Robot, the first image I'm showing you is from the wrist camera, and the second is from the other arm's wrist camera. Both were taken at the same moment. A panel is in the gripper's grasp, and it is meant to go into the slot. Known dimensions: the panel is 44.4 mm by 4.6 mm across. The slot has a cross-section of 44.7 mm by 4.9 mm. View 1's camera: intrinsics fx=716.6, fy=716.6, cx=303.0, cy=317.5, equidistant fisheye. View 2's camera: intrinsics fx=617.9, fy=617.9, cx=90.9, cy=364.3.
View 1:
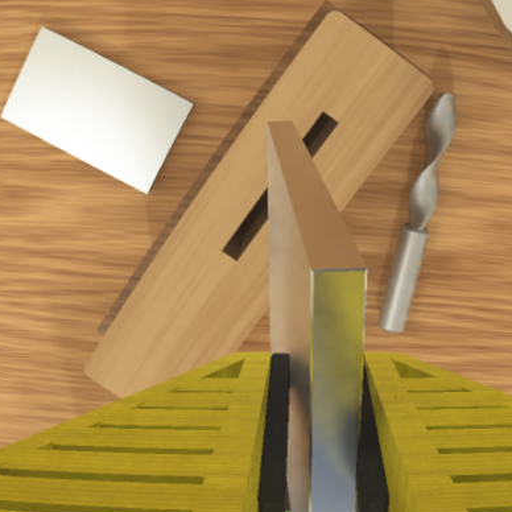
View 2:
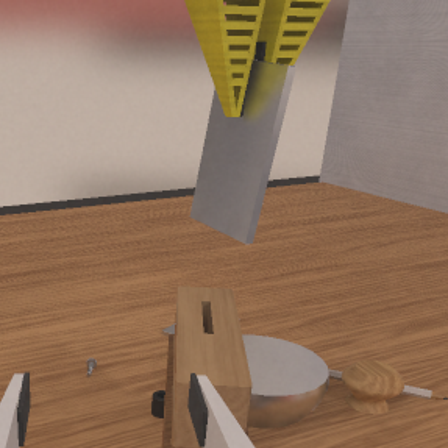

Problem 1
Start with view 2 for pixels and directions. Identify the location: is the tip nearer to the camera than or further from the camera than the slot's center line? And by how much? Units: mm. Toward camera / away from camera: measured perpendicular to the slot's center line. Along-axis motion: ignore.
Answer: 1 mm further
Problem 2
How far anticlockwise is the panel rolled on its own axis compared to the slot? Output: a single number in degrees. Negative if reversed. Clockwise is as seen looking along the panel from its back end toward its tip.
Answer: 36
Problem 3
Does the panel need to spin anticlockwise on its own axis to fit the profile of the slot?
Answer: No
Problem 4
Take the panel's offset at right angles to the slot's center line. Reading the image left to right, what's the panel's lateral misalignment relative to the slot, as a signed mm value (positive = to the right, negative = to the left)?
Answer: +2 mm
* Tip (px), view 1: (280, 236)
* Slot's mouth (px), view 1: (278, 187)
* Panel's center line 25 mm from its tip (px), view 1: (290, 284)
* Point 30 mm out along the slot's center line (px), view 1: (274, 212)
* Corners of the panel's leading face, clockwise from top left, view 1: (267, 121), (292, 120), (292, 339), (270, 340)
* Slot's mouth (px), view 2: (207, 316)
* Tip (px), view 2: (219, 229)
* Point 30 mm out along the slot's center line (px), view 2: (212, 262)
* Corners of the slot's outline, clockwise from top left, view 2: (201, 301), (210, 301), (213, 333), (203, 333)
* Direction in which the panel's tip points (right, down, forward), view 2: [-0.12, 0.87, 0.47]
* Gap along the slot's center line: 47 mm
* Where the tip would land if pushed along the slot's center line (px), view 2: (211, 316)
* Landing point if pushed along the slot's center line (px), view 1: (286, 191)
